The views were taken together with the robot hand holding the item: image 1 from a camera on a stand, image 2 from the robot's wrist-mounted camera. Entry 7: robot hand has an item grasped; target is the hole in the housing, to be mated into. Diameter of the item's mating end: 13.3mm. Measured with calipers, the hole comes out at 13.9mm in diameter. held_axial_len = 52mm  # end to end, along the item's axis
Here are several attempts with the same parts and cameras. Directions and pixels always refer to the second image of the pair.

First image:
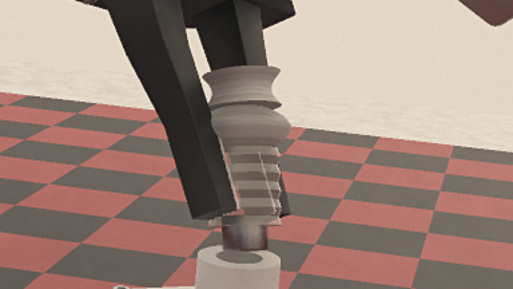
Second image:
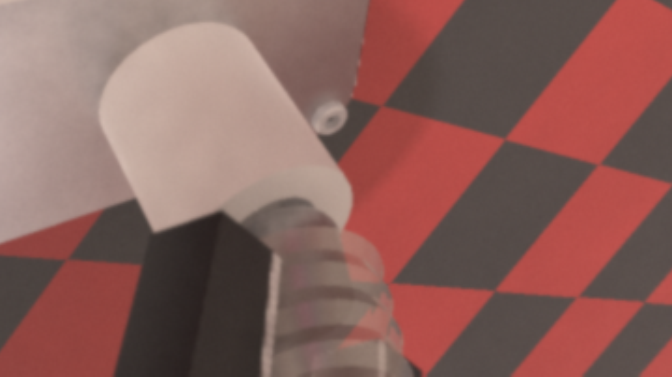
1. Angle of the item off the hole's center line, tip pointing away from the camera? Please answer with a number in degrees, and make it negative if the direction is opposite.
9

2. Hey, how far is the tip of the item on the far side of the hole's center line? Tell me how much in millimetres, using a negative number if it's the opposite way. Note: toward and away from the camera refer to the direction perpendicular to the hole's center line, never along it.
-1

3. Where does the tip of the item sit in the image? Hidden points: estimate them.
x=287, y=240

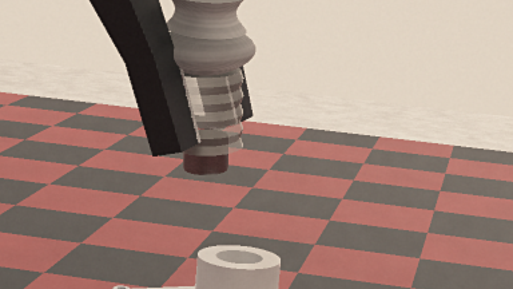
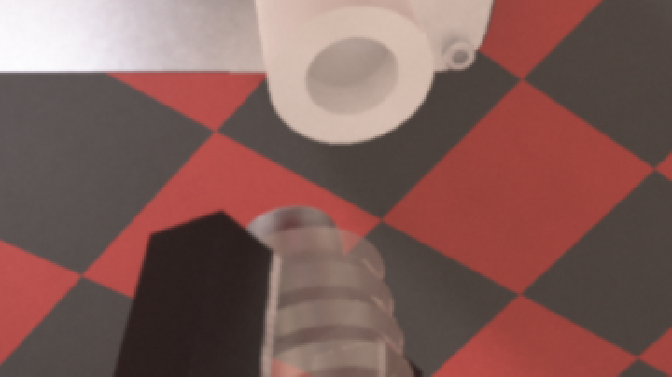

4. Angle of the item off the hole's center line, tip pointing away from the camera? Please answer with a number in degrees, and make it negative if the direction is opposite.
-6

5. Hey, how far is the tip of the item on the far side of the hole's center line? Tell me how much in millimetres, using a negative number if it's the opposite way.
5

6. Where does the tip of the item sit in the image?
x=287, y=240

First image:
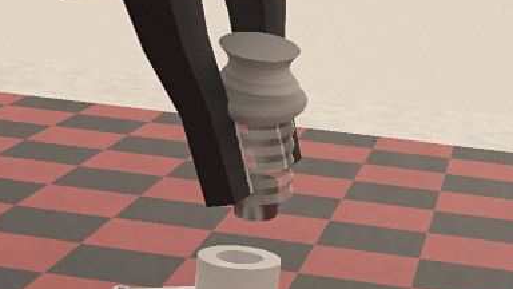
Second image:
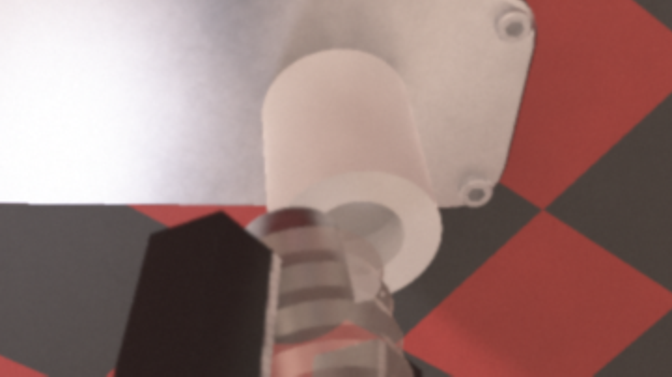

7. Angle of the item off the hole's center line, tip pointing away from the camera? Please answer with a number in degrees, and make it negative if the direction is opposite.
-8

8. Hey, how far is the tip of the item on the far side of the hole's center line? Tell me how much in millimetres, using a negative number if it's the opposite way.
-11

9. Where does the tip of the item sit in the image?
x=287, y=240
